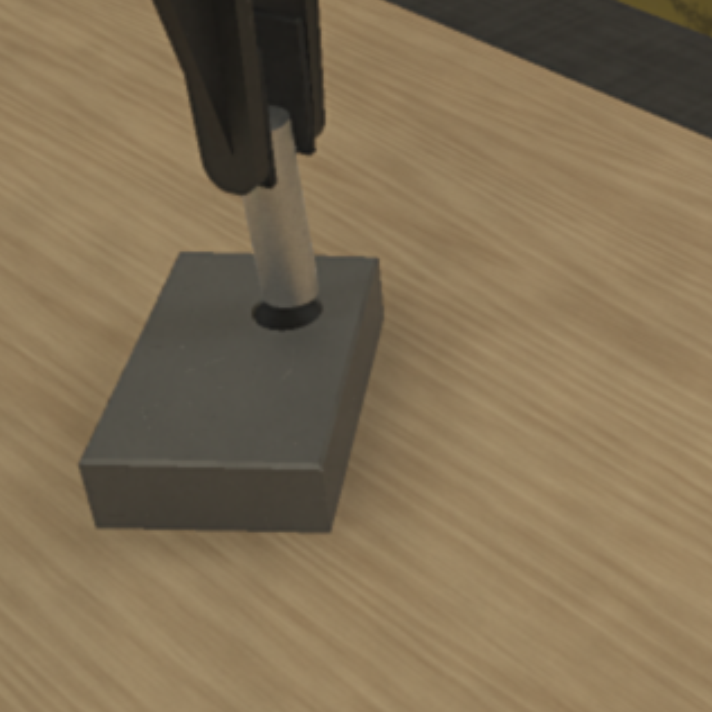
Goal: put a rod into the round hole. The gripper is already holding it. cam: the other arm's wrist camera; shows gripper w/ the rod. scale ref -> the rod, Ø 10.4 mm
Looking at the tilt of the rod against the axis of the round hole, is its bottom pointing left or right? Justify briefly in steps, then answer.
Bottom at [290, 291]
20 mm back along its center line: [273, 197]
If it were straight, that would be at [277, 197]
The difference has a component of 4.4 px left
At about 5.88 px/mm, that's 4.4 / 5.88 = 0.7 mm
Its upper end leans asin(0.7 / 20) = 2° that way, so its bottom points right
Answer: right

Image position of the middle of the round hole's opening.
[287, 310]

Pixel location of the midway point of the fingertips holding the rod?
[268, 165]

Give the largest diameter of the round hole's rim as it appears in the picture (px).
66 px

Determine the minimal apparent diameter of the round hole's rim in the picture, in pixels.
36 px

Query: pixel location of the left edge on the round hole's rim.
[253, 314]

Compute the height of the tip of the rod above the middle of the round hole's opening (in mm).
4.8 mm

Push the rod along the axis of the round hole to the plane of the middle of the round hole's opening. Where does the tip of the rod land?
[293, 312]
